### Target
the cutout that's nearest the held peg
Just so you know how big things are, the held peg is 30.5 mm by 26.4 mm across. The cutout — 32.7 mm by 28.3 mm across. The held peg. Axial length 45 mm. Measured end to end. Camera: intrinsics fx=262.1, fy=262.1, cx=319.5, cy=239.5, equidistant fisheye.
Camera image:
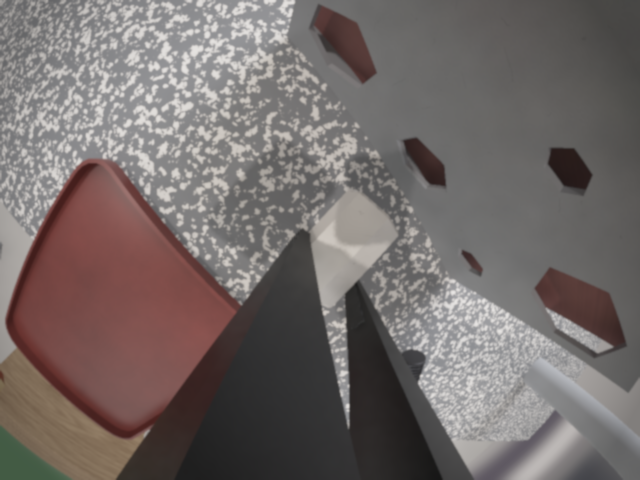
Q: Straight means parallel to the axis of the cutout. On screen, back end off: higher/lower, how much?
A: Lower, 7.6°
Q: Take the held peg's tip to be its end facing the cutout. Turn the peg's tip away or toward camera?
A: away
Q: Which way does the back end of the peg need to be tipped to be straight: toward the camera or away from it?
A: The back end needs to be tipped toward the camera.
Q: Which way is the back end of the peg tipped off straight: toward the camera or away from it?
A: The back end is tipped away from the camera.
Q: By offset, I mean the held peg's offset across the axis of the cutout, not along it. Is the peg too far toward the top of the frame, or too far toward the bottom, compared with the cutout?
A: Too far toward the bottom
